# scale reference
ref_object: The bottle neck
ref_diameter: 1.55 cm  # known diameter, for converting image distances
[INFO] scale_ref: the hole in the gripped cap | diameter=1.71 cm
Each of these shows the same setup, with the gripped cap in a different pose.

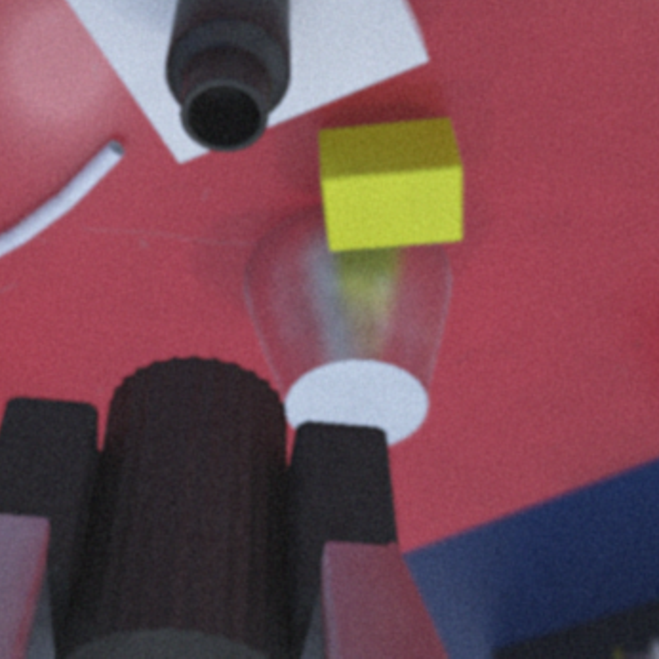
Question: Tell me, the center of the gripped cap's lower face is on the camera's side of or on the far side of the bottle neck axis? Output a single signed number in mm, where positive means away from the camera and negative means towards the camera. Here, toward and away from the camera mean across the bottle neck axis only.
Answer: 0.4
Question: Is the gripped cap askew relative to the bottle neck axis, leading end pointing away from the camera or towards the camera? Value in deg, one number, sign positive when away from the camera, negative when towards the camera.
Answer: 0

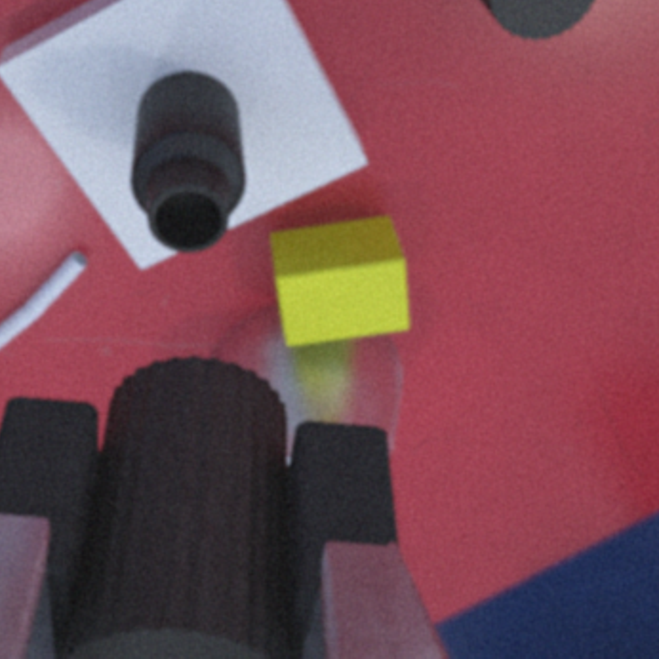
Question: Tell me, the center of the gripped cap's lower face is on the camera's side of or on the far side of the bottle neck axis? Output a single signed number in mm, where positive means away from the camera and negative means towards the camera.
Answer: -14.6
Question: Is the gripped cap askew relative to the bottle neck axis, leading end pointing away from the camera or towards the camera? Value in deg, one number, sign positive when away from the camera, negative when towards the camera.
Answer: -7

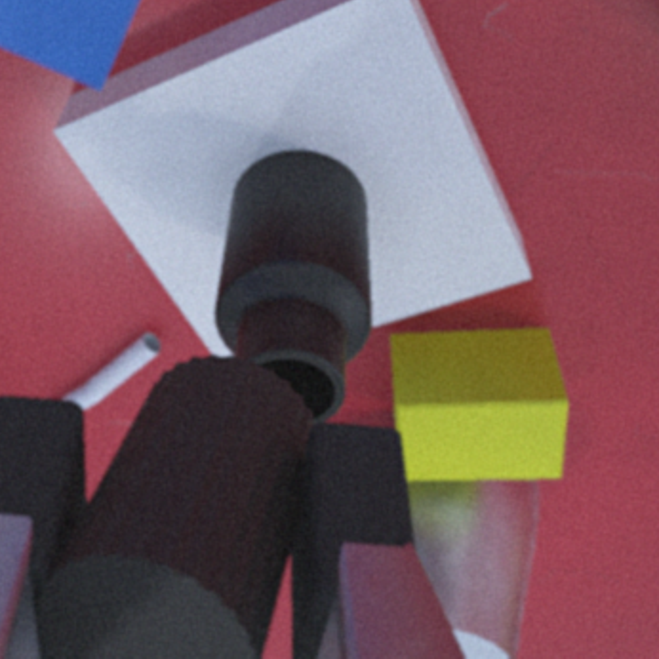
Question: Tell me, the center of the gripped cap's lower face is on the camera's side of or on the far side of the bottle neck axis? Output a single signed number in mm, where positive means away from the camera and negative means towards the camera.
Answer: -7.0
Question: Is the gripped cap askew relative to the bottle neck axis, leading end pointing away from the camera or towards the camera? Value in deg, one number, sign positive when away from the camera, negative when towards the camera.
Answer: 10

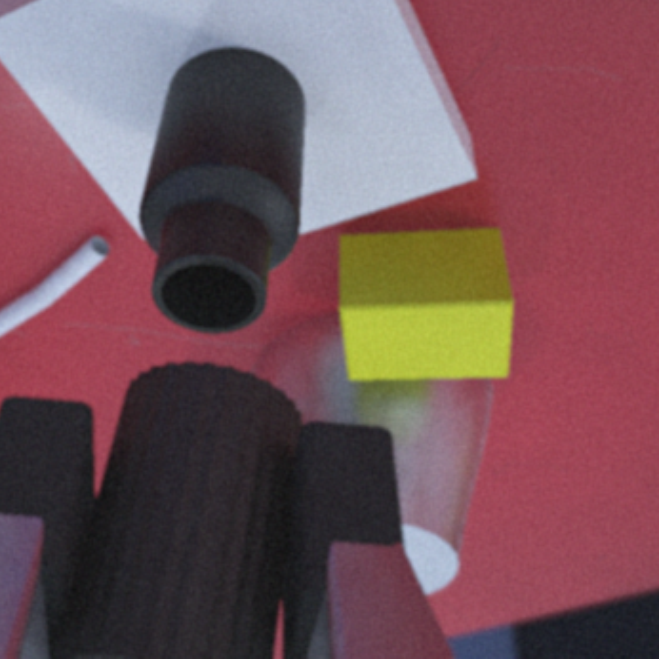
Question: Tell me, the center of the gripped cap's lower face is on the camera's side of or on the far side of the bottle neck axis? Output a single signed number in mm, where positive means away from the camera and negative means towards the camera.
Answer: -0.2
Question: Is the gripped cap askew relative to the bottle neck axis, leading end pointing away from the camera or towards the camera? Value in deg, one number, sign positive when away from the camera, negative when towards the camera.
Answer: -6

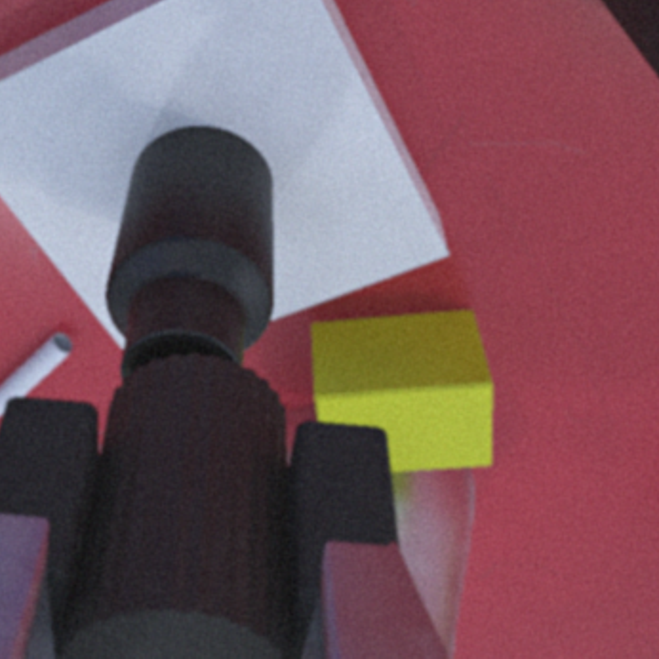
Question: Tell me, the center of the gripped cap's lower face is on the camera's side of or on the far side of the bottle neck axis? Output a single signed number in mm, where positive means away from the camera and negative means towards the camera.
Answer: -0.4
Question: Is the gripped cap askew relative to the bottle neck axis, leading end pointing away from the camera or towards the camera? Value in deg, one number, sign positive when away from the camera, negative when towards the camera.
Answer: 0
